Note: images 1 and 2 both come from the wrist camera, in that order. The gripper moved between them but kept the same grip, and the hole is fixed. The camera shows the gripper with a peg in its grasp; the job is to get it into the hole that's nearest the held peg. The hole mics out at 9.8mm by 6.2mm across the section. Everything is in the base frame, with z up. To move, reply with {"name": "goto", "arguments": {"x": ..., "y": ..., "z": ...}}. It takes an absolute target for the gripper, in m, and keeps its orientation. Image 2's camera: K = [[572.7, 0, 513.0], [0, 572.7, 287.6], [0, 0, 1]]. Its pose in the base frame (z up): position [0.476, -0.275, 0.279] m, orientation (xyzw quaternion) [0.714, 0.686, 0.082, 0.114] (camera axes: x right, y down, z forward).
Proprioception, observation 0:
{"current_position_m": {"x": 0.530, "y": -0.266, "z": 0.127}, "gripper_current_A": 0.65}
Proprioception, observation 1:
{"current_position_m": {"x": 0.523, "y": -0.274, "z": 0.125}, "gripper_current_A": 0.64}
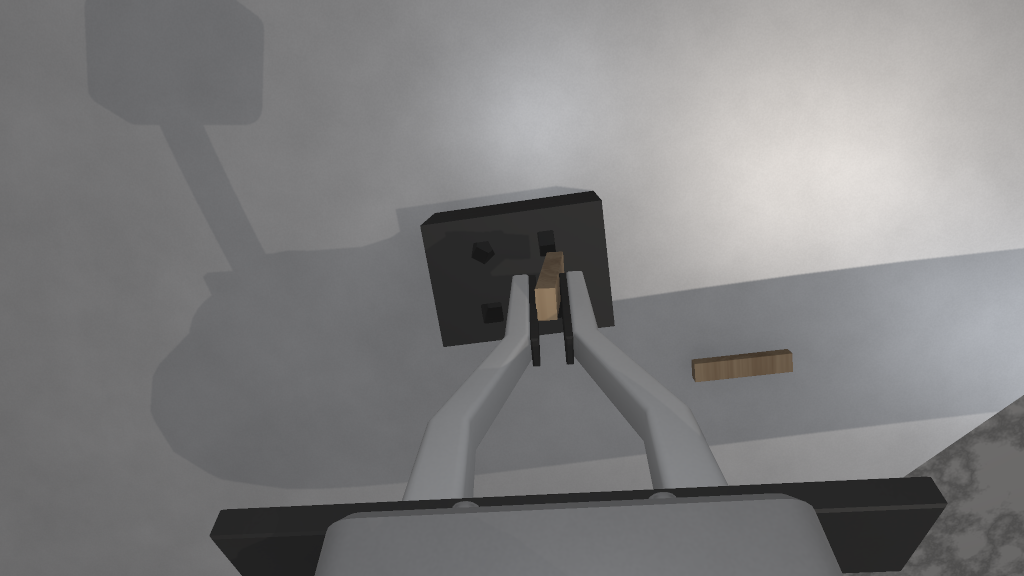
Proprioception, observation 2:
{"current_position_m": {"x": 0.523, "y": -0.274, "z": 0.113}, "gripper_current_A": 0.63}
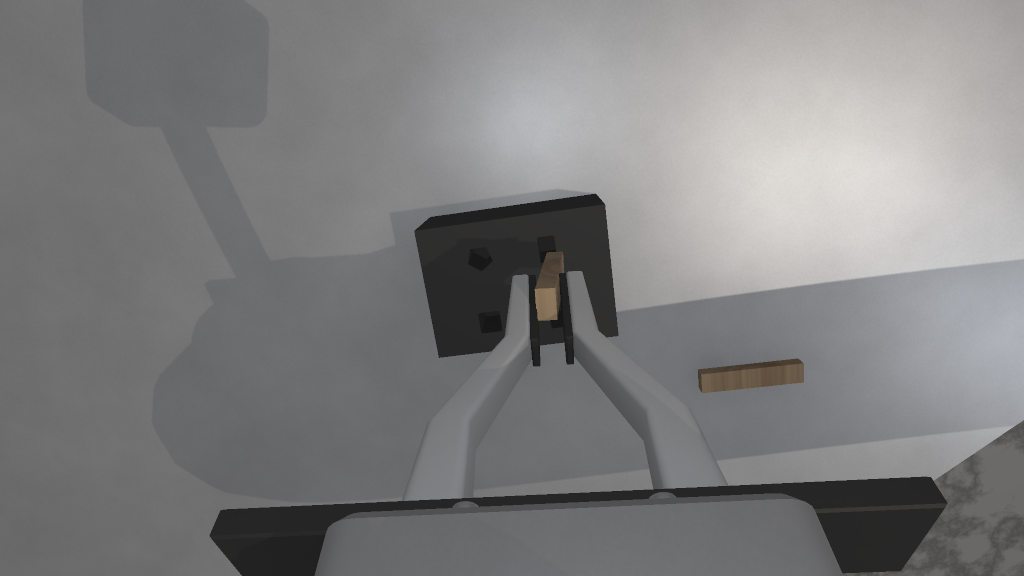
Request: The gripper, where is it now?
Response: {"x": 0.523, "y": -0.274, "z": 0.113}

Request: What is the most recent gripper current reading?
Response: 0.63 A

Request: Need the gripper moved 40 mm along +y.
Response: {"name": "goto", "arguments": {"x": 0.523, "y": -0.234, "z": 0.113}}

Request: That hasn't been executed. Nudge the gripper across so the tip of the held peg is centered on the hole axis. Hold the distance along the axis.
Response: {"name": "goto", "arguments": {"x": 0.520, "y": -0.277, "z": 0.113}}
